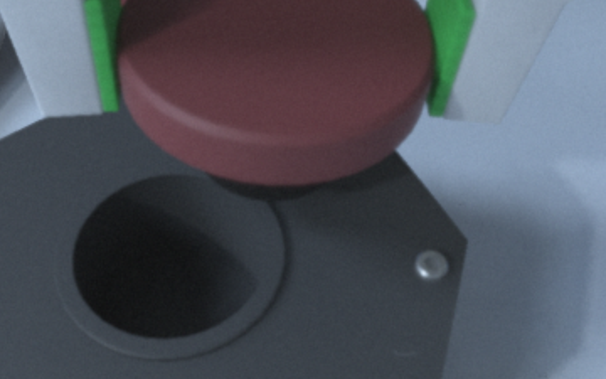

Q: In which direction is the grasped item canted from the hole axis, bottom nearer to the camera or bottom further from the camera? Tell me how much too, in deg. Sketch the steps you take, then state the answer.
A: If it were straight, the grasped item would be seen about 40° from end-on
It's seen about 40° from end-on
Its top leans 40 - 40 = 0°
=> 0°
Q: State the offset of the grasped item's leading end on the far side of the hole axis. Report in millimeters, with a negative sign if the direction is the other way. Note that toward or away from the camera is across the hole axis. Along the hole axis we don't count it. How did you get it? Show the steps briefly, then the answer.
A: Bottom at (269, 142), hole at (168, 251)
Gap along the axis ≈ 9.6 mm
Pushed straight in, it lands at (268, 176)
Its miss has a component of 67.2 px further from the camera
Scale that way ≈ 4.71 px/mm
Offset = 67.2 / 4.71 = 14.3 mm
=> +14.3
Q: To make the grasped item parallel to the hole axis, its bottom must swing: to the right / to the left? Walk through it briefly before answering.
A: Bottom at (269, 142)
20 mm back along its center line: (275, 58)
If it were straight, that would be at (270, 58)
The difference has a component of 4.8 px to the right
At about 6.85 px/mm, that's 4.8 / 6.85 = 0.7 mm
Its top leans asin(0.7 / 20) = 2° that way, so its bottom points to the left
=> right
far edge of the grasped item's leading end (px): (262, 90)
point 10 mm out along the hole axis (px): (162, 218)
